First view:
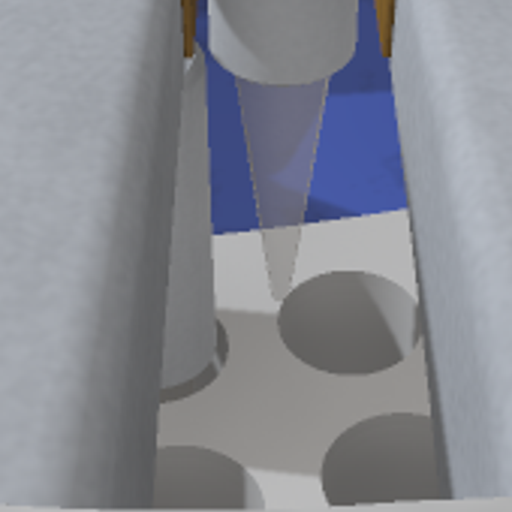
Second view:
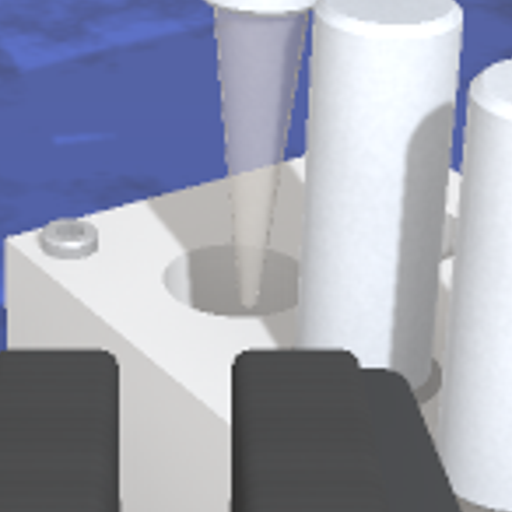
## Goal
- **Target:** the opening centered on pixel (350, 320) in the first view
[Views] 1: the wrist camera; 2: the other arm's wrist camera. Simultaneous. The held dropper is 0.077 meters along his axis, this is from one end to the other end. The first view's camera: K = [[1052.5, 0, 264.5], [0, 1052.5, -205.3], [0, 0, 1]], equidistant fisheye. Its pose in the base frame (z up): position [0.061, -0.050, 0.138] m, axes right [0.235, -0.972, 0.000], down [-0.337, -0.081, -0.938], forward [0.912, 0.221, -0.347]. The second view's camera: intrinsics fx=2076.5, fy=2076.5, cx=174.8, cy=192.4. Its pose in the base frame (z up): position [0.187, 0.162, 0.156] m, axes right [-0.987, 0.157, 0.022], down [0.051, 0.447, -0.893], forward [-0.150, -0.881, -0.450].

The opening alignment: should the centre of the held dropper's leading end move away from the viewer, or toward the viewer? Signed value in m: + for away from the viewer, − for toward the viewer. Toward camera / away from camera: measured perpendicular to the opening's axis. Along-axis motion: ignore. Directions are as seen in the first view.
-0.0019

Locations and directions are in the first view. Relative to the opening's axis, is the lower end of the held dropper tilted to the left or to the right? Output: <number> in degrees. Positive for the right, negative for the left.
0

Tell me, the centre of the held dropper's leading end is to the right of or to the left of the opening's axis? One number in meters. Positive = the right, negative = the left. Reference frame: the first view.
-0.0083

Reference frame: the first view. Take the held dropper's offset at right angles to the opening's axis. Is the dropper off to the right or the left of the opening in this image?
The left

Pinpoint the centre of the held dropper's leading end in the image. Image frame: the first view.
[279, 295]

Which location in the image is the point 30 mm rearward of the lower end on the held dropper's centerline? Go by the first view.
[282, 96]

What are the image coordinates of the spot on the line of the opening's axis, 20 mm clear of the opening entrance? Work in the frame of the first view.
[359, 198]

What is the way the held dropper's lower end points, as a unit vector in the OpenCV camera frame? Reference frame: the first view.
[0.00, 0.94, 0.35]

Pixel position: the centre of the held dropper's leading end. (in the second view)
[248, 301]

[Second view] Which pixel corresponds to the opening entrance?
[237, 279]

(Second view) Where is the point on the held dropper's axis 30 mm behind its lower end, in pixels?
[259, 47]

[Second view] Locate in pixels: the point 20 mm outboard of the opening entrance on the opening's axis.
[244, 118]

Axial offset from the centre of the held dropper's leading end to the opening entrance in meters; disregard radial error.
0.0020 m

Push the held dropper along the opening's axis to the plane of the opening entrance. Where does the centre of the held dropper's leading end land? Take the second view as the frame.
[247, 317]

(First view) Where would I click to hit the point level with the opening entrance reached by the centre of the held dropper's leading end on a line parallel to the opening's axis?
[279, 306]
